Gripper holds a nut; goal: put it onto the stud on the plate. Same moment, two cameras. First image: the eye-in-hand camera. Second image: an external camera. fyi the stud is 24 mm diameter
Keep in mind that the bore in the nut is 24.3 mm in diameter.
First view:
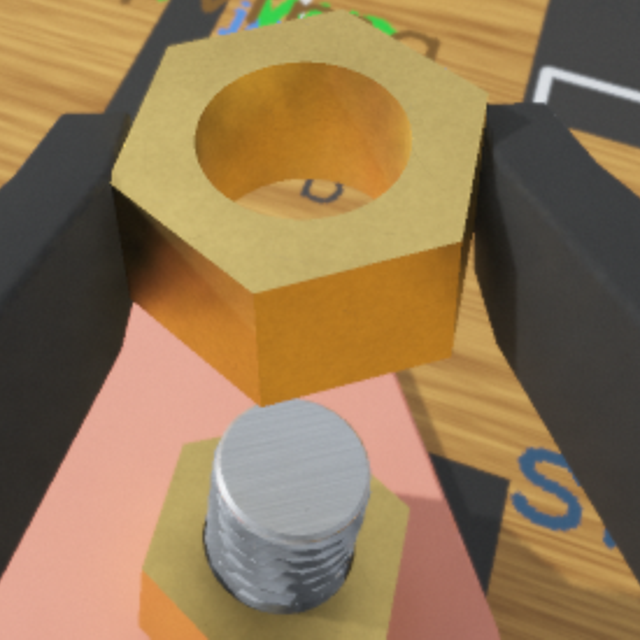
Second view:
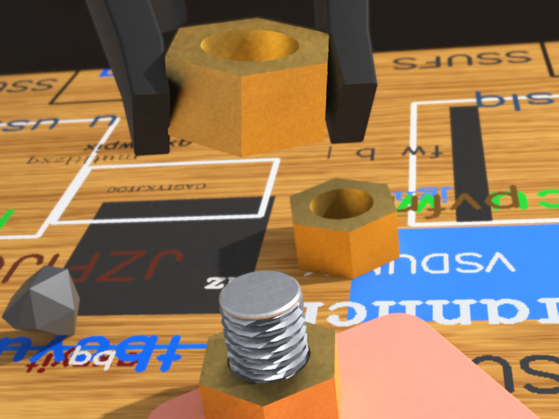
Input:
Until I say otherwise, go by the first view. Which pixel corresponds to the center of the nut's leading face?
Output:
(306, 253)
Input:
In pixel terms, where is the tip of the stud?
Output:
(293, 464)
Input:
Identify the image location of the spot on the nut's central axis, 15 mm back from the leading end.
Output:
(303, 169)
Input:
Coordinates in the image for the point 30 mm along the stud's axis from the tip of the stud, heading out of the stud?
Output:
(317, 347)
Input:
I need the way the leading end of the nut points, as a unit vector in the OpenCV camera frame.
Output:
[0.04, 0.76, 0.65]
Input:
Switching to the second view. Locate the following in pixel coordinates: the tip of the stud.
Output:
(259, 291)
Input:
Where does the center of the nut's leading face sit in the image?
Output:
(249, 121)
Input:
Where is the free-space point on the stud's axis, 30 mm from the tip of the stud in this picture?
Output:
(246, 197)
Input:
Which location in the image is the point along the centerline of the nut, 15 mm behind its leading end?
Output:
(250, 65)
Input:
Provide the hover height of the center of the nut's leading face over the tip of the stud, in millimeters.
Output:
50.9
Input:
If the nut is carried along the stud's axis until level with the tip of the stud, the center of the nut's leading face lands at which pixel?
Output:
(272, 287)
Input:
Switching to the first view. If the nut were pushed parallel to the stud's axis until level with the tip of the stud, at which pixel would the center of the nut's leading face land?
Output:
(268, 468)
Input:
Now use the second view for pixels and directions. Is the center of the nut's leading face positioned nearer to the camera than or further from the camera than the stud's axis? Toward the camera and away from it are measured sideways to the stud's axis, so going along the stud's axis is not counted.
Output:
further
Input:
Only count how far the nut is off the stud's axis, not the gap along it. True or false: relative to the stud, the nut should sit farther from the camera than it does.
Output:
False
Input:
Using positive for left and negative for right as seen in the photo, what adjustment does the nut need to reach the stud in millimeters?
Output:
+3.7 mm
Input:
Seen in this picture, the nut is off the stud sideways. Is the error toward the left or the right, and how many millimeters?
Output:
Toward the right, 3.7 mm
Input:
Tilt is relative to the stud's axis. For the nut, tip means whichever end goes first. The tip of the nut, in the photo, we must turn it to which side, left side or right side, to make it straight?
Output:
right
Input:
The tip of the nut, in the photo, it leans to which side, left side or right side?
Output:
left
